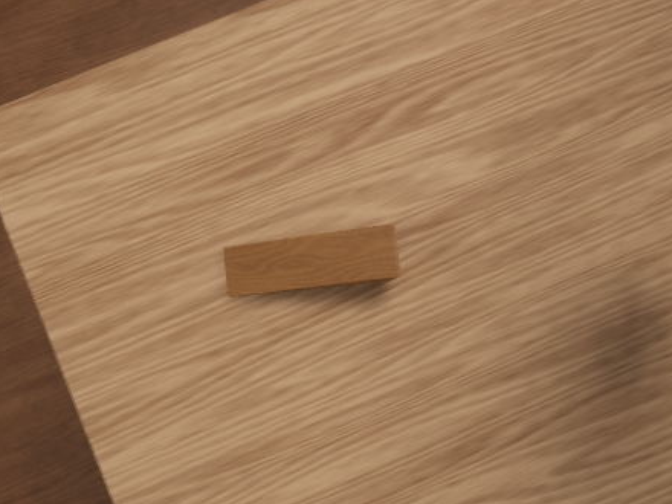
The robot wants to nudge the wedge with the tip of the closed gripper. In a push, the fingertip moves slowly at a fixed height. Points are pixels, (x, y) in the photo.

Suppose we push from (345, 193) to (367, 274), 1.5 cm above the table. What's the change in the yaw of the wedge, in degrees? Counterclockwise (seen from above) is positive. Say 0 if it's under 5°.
-35
